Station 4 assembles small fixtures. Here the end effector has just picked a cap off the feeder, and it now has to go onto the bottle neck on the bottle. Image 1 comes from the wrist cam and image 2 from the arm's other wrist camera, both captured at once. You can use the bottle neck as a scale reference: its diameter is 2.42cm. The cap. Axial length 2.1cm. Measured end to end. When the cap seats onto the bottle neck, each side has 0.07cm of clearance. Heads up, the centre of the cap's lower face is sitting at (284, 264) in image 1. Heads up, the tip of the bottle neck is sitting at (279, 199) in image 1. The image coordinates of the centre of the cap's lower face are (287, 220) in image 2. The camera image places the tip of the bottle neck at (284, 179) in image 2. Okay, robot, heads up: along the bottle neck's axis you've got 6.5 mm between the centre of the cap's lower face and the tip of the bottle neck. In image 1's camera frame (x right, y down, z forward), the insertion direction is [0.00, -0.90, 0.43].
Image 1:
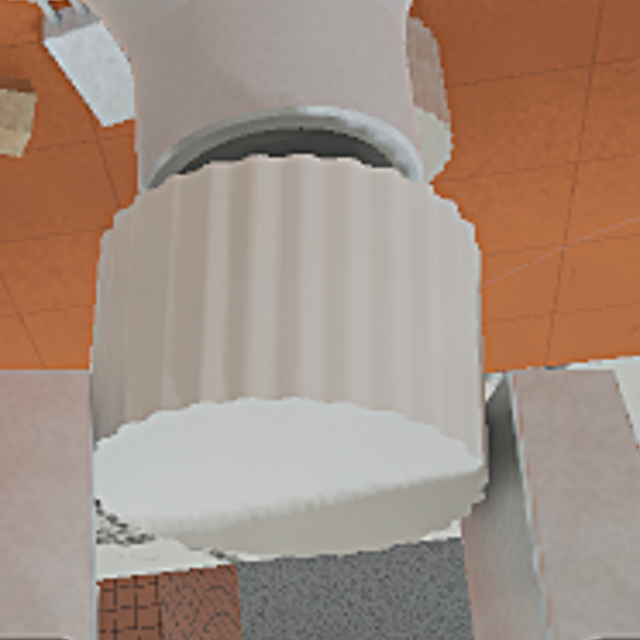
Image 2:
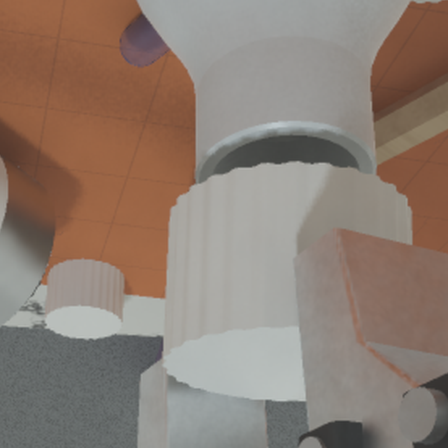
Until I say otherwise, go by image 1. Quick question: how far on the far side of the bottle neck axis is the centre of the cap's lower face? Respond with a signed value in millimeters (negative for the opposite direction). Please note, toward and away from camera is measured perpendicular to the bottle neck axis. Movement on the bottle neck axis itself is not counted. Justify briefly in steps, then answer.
Image 1: leading end at (284, 264), bottle neck at (279, 199)
Image 2: leading end at (287, 220), bottle neck at (284, 179)
Let g be the gap along the axis, d the offset away from image 1's camera, and s the offset to the right in image 1
s ≈ -0.1 mm
In image 1 it looks 5.5 mm out along the axis: 0.82 g + 0.57 d = 5.5
In image 2 it looks 0.2 mm across the axis (right is positive): 0.93 d + 0.38 s = 0.2
Solving: g = 6.5 mm, d = 0.3 mm
Final answer: 0.3
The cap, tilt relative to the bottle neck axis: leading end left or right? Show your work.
Leading end at (284, 264)
20 mm back along its center line: (279, 478)
If it were straight, that would be at (305, 477)
The difference has a component of 25.0 px left
At about 12.87 px/mm, that's 25.0 / 12.87 = 1.9 mm
Its tail end leans asin(1.9 / 20) = 5° that way, so its leading end points right
Final answer: Right
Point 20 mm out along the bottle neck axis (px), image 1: (298, 403)
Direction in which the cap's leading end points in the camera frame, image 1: [0.10, -0.91, 0.41]
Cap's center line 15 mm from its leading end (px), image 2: (286, 326)
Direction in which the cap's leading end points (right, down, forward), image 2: [0.07, -0.95, 0.31]
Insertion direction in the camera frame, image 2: [0.05, -0.92, 0.40]
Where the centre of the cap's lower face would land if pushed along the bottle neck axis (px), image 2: (285, 179)
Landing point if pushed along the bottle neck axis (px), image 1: (278, 200)
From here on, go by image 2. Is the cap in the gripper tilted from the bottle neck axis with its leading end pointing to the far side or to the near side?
Near side
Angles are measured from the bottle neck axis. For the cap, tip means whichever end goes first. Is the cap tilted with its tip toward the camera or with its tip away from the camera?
It's tilted 5° with its tip toward the camera.
